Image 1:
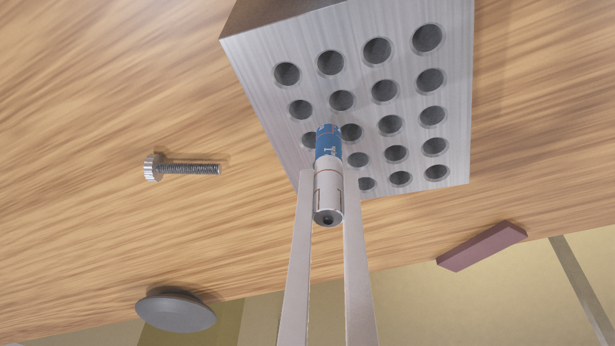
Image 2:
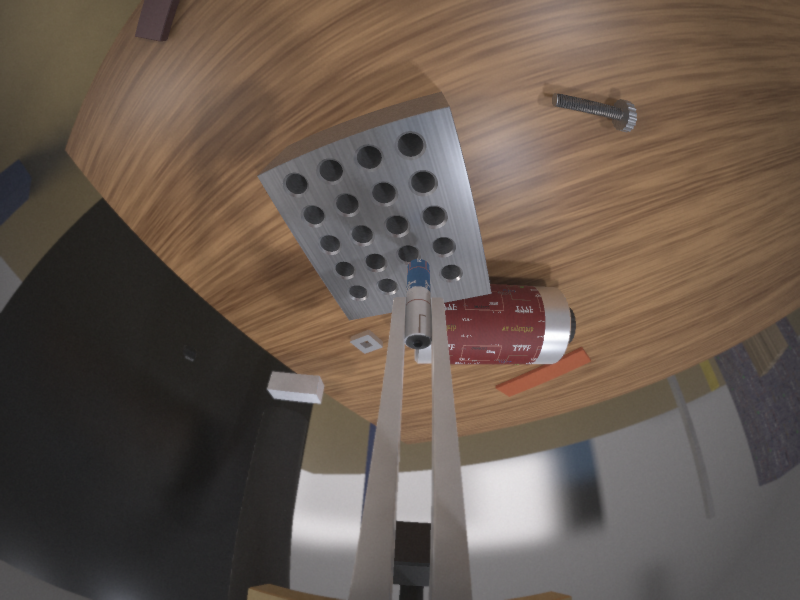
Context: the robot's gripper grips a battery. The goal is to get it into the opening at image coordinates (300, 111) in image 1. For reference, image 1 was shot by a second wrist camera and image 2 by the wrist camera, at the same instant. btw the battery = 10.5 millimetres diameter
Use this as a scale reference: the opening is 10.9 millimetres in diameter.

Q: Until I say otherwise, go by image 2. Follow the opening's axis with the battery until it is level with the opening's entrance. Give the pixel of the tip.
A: x=418, y=247
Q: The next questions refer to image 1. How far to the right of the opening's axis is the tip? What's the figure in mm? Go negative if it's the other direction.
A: +13
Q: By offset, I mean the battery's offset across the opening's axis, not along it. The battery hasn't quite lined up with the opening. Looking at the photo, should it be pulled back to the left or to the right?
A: It should be pulled back to the left.
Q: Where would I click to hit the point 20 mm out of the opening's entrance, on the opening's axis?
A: x=297, y=141
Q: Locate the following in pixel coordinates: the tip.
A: x=328, y=133
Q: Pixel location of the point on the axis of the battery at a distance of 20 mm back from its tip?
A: x=328, y=167
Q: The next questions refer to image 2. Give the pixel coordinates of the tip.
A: x=418, y=266
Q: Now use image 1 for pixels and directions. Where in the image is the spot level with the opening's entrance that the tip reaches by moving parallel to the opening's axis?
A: x=328, y=111
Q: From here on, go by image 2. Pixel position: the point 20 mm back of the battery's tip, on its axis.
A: x=418, y=296
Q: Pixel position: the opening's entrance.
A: x=443, y=247
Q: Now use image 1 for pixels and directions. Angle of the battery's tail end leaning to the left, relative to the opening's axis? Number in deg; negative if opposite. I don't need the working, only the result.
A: 0
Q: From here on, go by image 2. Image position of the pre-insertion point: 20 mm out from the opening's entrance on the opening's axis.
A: x=445, y=273
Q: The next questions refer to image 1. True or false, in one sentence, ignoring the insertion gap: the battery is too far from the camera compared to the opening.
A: False, it is not too far from the camera.
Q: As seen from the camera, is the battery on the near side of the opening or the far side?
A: near
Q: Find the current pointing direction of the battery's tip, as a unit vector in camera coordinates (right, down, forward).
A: [0.05, -0.72, 0.69]
